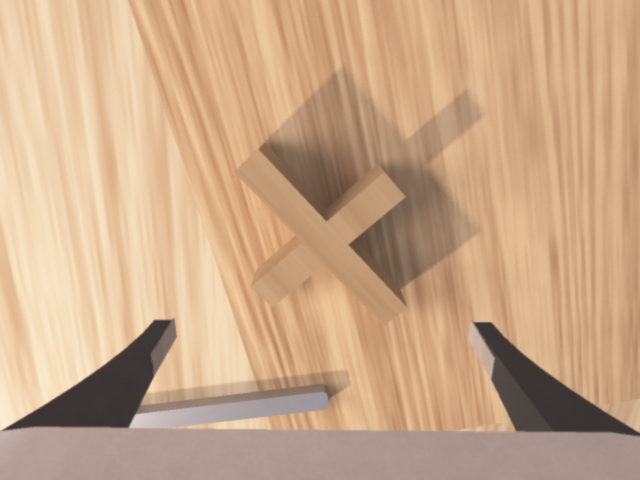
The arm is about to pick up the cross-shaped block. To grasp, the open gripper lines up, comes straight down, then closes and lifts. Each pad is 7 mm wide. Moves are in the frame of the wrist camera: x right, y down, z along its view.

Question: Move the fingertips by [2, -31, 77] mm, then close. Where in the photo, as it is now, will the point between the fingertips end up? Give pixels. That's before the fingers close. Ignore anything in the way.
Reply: [325, 239]

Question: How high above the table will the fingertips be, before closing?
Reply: 9 mm

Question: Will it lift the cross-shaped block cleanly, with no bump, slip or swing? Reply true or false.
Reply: true

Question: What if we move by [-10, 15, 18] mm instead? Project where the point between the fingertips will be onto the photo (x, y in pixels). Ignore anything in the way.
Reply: [297, 357]
